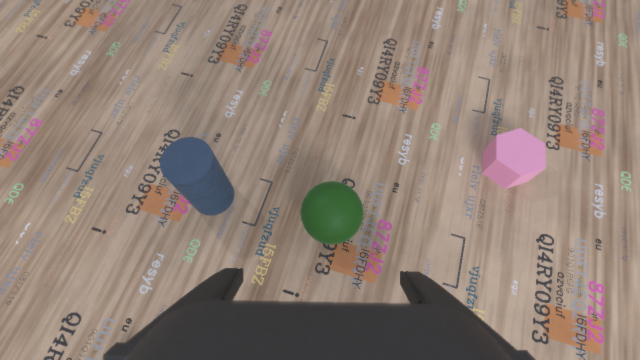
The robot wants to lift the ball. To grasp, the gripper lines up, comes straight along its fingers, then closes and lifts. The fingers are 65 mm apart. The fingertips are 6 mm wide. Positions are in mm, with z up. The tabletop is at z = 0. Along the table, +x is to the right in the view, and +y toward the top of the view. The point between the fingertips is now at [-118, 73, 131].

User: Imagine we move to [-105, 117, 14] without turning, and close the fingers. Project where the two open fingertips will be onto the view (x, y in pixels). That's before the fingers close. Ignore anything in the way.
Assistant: [295, 240] and [381, 241]

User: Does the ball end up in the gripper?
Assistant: No.
